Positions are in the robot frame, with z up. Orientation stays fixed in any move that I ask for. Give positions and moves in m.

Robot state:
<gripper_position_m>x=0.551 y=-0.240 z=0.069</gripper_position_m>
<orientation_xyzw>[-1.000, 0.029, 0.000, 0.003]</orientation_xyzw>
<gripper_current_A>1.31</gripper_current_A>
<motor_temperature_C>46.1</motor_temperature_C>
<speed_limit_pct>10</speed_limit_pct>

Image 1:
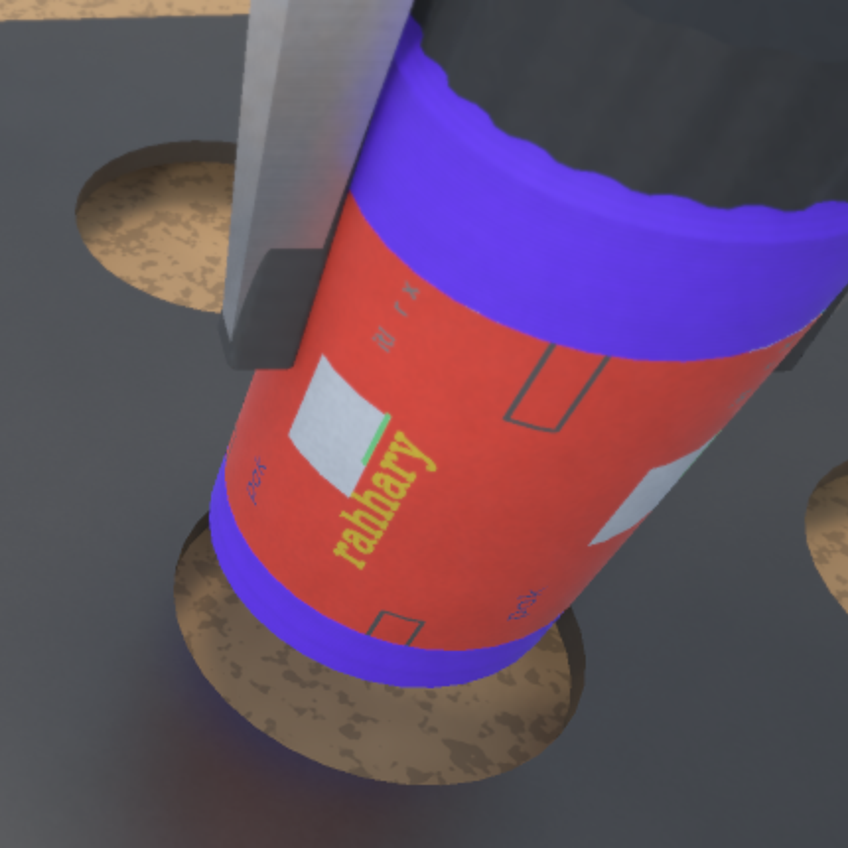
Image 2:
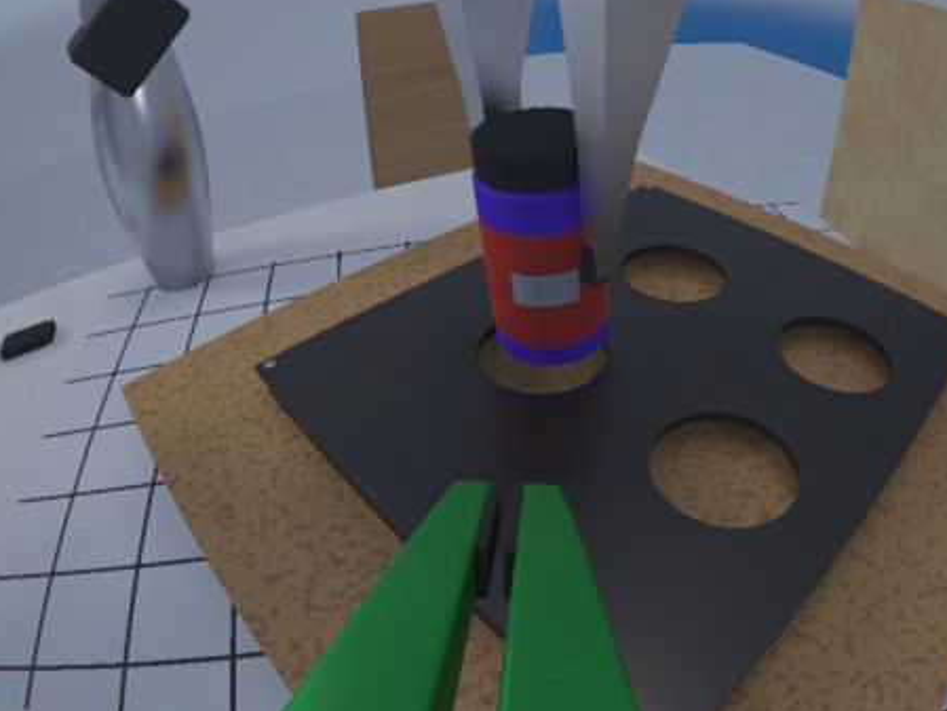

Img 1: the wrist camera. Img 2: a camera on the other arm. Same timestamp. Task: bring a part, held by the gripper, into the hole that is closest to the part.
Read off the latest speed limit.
10%
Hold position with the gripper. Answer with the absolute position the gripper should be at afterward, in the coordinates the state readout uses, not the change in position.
x=0.551 y=-0.240 z=0.069
